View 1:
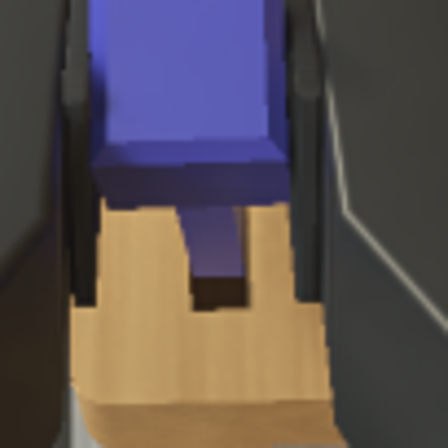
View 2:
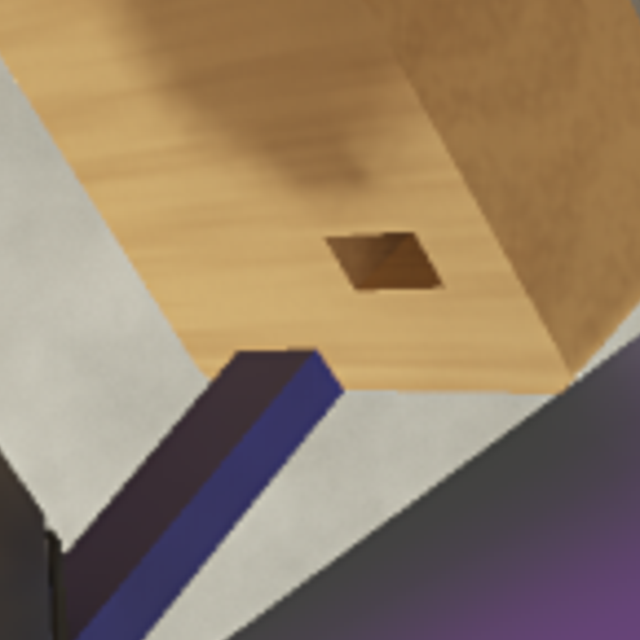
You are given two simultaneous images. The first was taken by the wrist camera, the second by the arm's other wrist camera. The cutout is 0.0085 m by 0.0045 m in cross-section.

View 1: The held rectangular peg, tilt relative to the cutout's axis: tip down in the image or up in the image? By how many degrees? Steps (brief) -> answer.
Tip at [218, 222]
30 mm back along its center line: [194, 102]
If it were straight, that would be at [219, 80]
The difference has a component of 21.0 px down in the image
At about 17.09 px/mm, that's 21.0 / 17.09 = 1.2 mm
Its tail end leans asin(1.2 / 30) = 2° that way, so its tip points up in the image
=> up, 2°
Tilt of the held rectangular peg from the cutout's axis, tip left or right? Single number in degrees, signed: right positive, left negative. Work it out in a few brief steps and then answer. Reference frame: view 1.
Tip at [218, 222]
30 mm back along its center line: [194, 102]
If it were straight, that would be at [219, 80]
The difference has a component of 25.9 px left
At about 17.78 px/mm, that's 25.9 / 17.78 = 1.5 mm
Its tail end leans asin(1.5 / 30) = 3° that way, so its tip points right
=> 3
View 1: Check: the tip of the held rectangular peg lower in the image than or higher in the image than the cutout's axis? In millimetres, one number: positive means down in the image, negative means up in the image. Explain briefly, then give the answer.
Tip at [218, 222], cutout at [219, 252]
Gap along the axis ≈ 11.1 mm
Pushed straight in, it lands at [217, 262]
Its miss has a component of 9.6 px down in the image
Scale that way ≈ 13.55 px/mm
Offset = 9.6 / 13.55 = 0.7 mm
=> 0.7
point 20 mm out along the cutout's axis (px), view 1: [221, 175]
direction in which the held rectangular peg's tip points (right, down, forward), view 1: [0.05, 0.43, 0.90]
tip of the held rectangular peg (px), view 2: [289, 370]
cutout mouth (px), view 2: [383, 262]
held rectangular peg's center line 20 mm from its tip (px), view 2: [102, 596]
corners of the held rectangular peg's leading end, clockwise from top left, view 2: [236, 351], [317, 348], [345, 390], [264, 392]
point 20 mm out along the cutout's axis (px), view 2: [193, 458]
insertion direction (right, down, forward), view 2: [0.65, -0.62, 0.44]
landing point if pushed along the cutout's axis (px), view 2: [392, 264]
